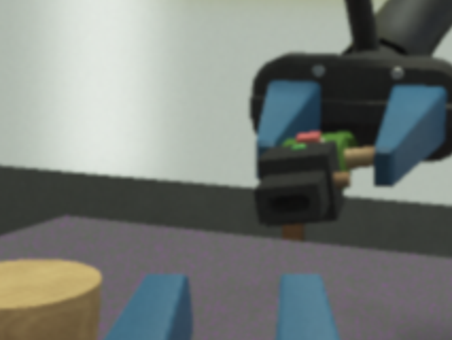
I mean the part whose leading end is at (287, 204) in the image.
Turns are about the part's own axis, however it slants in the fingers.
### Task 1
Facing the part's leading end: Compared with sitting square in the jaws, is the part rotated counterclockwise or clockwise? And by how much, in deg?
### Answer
counterclockwise, 9°

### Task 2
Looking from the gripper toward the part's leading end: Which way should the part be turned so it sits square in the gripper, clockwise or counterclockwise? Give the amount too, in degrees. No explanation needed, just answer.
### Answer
counterclockwise, 9°

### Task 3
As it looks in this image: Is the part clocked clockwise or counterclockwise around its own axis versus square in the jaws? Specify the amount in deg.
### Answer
counterclockwise, 9°

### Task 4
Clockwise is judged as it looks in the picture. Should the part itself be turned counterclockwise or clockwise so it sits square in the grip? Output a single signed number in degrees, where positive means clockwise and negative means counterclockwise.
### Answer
9
